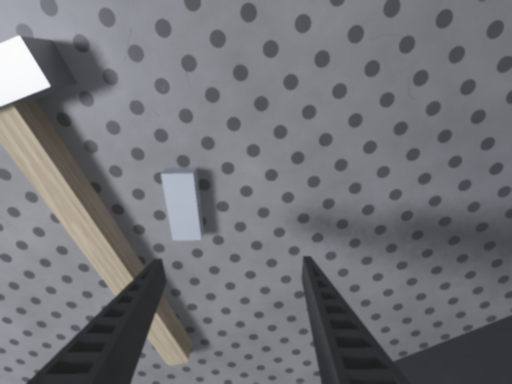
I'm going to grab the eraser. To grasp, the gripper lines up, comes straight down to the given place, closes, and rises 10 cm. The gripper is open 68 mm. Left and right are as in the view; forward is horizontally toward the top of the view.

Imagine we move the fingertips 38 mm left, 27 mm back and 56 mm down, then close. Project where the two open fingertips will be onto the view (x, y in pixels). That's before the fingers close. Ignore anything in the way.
(140, 245) and (234, 243)

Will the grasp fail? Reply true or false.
true

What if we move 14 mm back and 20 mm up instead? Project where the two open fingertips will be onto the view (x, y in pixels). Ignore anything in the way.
(155, 324) and (307, 322)

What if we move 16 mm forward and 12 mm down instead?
(166, 229) and (300, 227)

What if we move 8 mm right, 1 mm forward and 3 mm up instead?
(178, 273) and (319, 270)

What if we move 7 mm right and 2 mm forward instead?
(177, 266) and (316, 264)

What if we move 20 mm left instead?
(124, 270) and (261, 267)

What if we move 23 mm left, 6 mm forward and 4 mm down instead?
(117, 255) and (254, 253)

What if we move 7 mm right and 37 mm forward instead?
(169, 203) and (325, 200)
